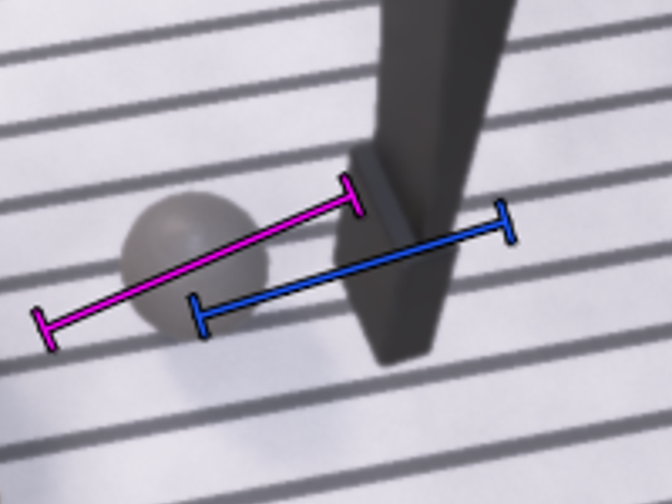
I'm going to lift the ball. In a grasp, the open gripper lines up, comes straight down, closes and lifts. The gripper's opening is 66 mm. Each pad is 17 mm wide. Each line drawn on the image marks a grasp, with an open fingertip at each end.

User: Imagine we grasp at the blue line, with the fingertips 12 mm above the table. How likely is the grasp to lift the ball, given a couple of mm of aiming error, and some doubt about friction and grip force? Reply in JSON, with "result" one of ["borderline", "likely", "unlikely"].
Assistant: {"result": "unlikely"}
